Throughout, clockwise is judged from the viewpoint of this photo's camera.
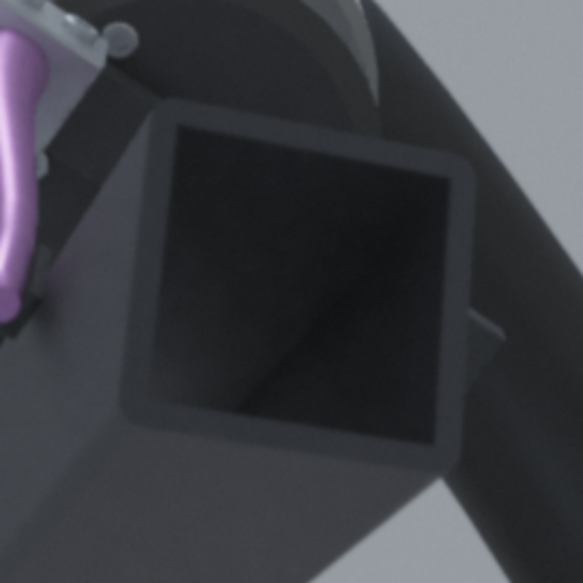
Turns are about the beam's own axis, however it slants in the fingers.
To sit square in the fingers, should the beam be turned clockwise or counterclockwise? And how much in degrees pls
clockwise, 22°

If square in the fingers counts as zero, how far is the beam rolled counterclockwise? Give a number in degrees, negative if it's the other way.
22
